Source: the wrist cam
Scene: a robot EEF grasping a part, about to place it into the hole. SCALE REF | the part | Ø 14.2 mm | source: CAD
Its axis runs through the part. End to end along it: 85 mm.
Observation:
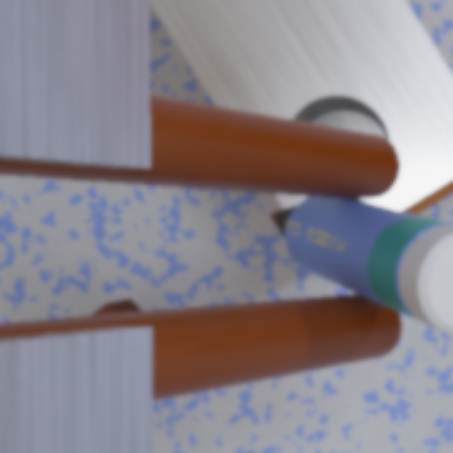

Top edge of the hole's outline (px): (338, 95)
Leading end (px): (273, 215)
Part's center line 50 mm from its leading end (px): (371, 249)

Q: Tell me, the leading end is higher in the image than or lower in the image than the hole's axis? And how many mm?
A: Lower, 13.5 mm
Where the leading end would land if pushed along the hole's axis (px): (274, 216)

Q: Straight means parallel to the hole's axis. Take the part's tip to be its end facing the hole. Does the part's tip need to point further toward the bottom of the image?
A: Yes

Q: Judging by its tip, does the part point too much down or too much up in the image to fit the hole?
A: up
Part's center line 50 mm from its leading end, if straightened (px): (239, 207)

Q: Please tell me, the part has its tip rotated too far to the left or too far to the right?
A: Too far to the left.

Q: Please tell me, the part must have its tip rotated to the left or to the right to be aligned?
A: To the right.
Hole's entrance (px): (338, 146)
